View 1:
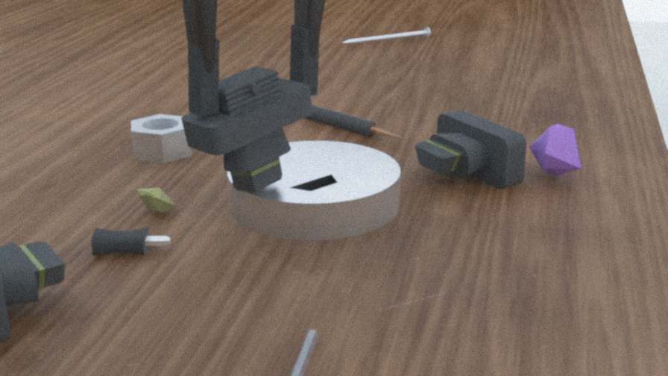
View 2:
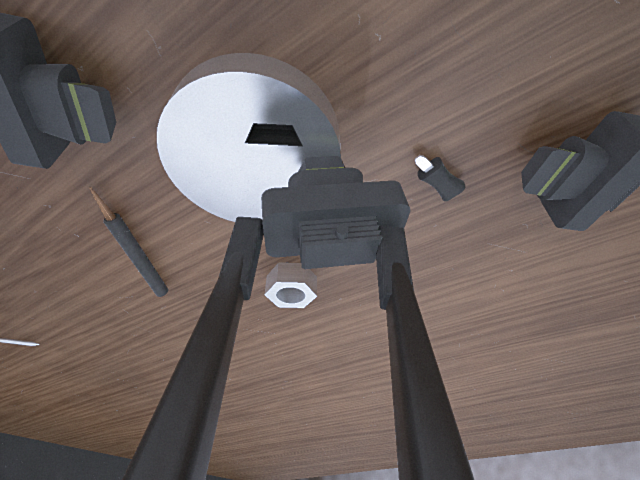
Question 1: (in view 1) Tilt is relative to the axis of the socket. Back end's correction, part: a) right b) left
a
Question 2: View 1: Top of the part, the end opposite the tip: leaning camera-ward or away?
Camera-ward
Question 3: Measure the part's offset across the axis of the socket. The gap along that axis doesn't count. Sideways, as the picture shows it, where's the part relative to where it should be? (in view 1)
Too far left
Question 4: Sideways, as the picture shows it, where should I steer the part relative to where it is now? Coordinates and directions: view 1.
Further right
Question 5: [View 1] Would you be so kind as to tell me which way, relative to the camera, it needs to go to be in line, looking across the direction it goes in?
Away from the camera
